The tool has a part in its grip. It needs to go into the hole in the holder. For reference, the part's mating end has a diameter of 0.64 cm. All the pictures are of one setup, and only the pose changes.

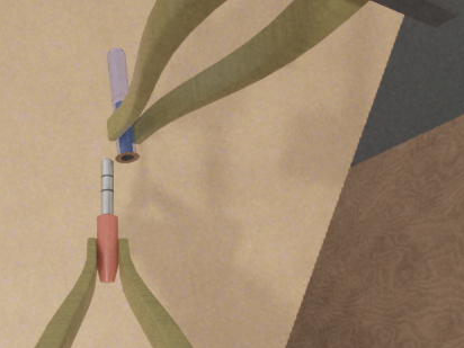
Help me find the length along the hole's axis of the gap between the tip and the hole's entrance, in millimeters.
0.3

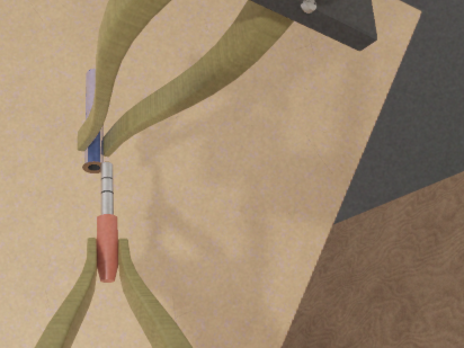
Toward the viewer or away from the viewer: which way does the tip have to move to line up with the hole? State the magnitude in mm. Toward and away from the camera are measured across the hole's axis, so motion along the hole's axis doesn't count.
4.0 mm away
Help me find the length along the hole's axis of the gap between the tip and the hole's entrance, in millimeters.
0.2

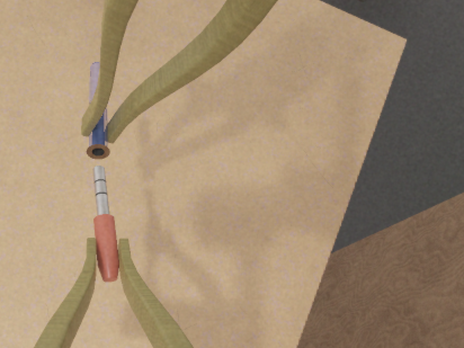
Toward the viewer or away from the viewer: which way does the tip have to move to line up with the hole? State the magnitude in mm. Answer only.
3.8 mm toward
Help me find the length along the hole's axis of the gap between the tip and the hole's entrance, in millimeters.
7.2

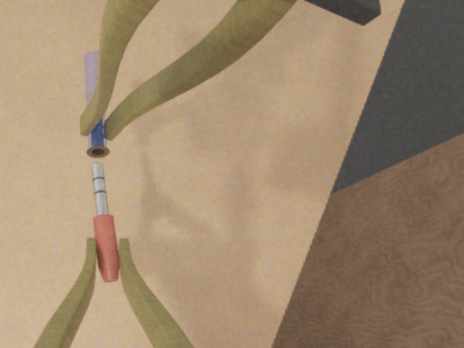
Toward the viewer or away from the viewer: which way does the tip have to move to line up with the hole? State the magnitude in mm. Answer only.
3.0 mm away
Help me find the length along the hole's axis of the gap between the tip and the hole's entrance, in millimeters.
8.6

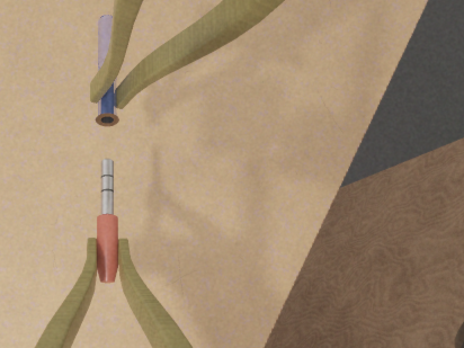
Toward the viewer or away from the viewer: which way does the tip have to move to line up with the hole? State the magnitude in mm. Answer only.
0.0 mm
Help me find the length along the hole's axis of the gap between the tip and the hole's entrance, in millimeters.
22.4

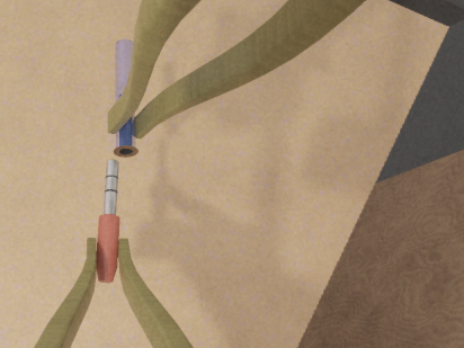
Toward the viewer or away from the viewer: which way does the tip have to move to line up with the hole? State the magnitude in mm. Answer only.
5.4 mm toward
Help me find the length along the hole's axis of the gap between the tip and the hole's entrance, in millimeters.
2.4

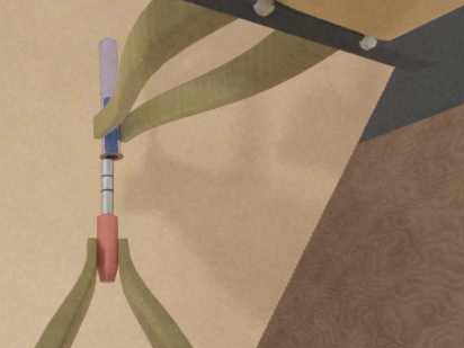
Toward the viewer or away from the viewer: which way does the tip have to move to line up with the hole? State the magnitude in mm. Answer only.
0.3 mm away
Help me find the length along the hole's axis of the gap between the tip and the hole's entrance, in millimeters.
1.7
